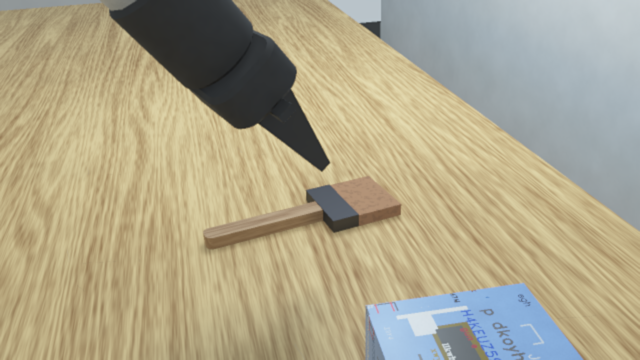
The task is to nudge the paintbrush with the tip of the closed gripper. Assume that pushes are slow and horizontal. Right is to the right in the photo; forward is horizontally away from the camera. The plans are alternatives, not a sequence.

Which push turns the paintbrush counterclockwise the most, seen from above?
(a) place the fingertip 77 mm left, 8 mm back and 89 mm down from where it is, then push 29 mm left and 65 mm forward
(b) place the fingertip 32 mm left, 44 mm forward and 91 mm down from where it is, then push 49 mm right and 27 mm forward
(b)

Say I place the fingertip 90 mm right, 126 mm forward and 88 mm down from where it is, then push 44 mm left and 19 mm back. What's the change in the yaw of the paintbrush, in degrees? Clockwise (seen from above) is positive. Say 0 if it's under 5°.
0

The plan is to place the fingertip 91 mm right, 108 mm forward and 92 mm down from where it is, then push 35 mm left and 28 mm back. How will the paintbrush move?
It slides, and turns clockwise by about 10° (seen from above).

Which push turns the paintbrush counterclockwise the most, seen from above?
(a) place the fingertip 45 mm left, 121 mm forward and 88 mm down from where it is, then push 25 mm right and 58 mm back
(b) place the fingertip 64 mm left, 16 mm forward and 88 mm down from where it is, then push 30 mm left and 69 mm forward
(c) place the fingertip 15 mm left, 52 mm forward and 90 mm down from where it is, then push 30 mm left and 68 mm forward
(a)

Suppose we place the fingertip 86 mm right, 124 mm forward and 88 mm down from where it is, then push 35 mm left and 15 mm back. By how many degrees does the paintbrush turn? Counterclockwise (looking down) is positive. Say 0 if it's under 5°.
0

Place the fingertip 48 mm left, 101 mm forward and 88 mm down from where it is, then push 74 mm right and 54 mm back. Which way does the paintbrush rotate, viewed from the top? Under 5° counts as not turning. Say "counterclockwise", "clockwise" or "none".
counterclockwise

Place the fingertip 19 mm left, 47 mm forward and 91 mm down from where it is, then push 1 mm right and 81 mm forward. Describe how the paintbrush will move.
It slides, and turns clockwise by about 45° (seen from above).
